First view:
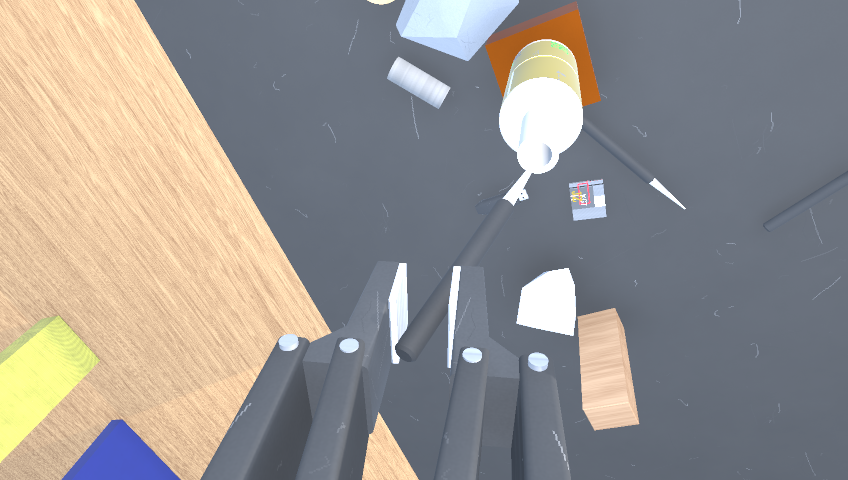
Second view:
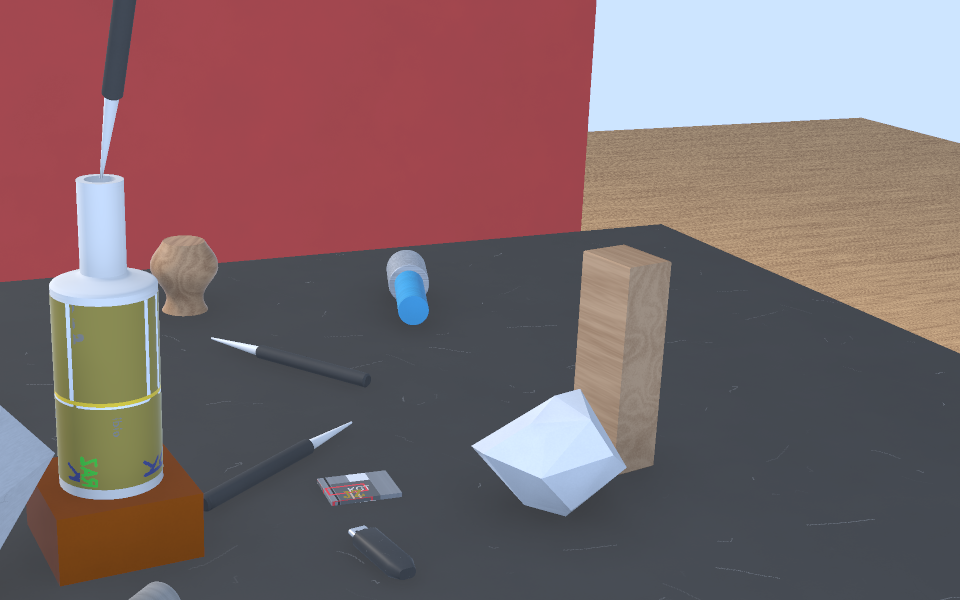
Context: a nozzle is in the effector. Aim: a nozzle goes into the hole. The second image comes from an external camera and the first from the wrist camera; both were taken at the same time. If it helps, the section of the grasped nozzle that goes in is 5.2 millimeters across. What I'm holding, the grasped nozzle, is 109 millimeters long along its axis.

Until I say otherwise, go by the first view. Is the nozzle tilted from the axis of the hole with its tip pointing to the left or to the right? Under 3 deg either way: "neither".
right
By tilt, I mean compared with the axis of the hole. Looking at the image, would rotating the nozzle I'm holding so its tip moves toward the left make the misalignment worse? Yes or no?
No
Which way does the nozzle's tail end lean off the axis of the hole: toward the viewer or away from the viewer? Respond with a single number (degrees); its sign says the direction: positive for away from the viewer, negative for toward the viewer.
10
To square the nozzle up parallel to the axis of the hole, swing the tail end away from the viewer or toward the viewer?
toward
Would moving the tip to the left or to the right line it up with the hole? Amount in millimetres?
left, 0.6 mm
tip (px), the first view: (539, 156)
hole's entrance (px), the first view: (537, 155)
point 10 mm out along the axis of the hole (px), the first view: (537, 165)
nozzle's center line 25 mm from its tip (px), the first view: (515, 190)
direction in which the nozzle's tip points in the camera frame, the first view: [0.50, -0.64, 0.59]
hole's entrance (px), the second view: (99, 179)
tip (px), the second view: (101, 177)
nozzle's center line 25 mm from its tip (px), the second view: (108, 119)
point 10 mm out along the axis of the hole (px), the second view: (98, 152)
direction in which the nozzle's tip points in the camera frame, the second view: [-0.26, 0.79, 0.56]
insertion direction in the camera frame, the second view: [-0.04, 0.95, 0.30]
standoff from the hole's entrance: 0.3 mm
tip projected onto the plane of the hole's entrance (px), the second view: (101, 178)
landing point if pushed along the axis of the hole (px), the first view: (539, 156)
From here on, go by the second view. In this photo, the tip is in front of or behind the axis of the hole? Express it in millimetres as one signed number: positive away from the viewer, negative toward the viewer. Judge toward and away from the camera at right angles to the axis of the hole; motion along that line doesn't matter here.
0.5
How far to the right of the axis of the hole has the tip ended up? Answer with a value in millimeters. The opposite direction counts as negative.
0.5
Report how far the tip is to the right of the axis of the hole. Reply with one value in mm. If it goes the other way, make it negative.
0.5
